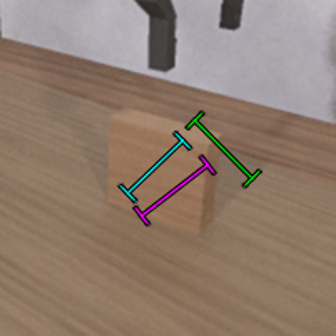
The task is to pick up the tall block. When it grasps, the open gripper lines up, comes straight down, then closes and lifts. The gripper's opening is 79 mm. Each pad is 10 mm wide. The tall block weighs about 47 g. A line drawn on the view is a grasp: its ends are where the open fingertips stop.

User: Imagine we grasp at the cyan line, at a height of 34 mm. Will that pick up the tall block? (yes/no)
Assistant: yes
